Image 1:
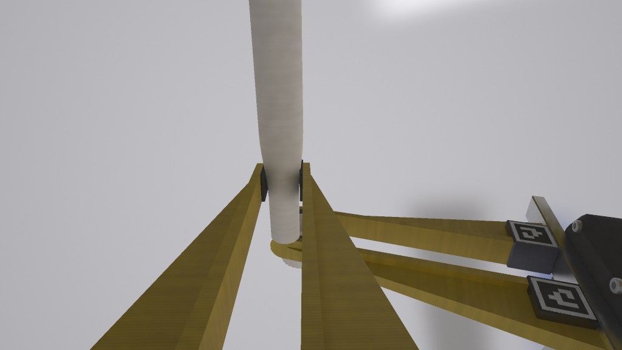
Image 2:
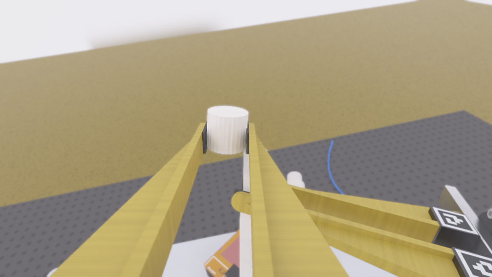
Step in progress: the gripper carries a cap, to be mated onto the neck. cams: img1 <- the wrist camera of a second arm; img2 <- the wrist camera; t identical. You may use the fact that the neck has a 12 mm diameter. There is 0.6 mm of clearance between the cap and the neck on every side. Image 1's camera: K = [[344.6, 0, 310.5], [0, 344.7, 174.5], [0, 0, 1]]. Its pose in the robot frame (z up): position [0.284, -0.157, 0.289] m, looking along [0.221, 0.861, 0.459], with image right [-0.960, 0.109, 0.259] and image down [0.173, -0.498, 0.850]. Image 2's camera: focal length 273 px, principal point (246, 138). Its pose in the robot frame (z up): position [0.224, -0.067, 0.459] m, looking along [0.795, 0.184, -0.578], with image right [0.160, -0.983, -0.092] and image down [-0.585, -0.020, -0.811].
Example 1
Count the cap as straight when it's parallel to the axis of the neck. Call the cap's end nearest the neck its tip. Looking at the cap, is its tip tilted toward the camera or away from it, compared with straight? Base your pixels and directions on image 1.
away
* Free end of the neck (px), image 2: (255, 150)
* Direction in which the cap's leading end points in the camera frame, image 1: [0.02, -0.92, -0.39]

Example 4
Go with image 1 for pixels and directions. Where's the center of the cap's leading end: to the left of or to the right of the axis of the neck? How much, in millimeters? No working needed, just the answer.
Right, 7 mm

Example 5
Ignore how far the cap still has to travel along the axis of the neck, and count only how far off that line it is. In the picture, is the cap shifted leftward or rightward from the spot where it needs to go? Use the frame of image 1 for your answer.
It's shifted rightward.
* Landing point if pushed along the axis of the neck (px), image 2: (226, 152)
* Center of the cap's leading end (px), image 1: (302, 223)
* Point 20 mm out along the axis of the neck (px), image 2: (256, 112)
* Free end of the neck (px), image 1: (285, 235)

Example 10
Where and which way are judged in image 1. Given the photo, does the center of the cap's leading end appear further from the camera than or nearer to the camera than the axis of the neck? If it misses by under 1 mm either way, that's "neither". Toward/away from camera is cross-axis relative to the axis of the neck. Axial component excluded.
Further
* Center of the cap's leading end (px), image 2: (226, 146)
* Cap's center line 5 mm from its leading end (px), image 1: (301, 233)
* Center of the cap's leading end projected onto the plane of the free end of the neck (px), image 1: (301, 217)
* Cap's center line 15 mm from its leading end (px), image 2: (227, 117)
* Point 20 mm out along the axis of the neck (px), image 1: (287, 271)
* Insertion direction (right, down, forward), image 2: [-0.01, 0.93, 0.37]

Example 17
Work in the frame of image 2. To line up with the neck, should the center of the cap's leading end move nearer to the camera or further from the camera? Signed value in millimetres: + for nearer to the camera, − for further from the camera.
-2

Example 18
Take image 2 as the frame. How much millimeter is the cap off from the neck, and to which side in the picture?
15 mm to the left

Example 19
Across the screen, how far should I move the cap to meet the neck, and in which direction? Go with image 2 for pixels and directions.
15 mm to the right
